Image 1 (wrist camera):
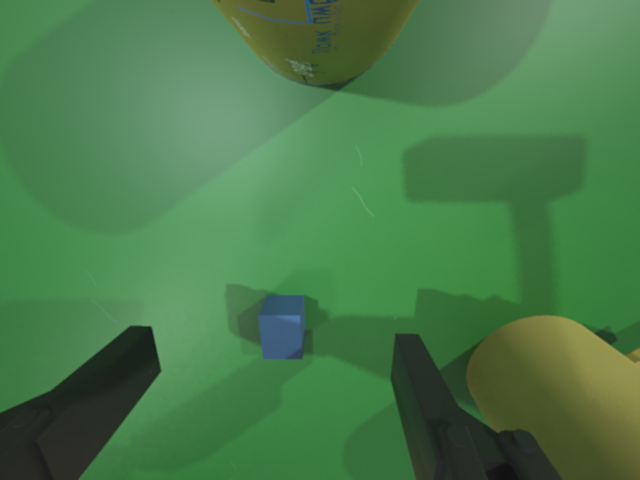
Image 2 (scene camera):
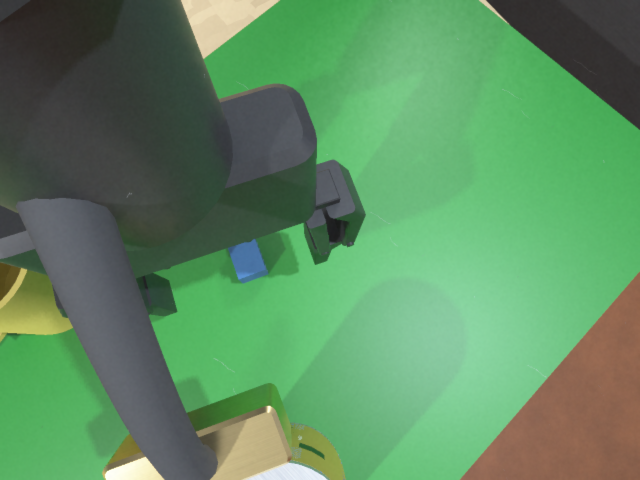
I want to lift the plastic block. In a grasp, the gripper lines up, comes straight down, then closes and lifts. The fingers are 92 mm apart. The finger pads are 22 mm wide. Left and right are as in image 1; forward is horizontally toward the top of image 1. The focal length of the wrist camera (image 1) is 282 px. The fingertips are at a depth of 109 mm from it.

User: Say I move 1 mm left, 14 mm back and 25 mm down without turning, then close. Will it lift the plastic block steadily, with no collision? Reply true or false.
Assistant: false

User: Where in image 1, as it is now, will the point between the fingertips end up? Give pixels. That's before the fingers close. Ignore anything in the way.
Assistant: [282, 341]

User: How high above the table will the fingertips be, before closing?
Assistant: 25 mm
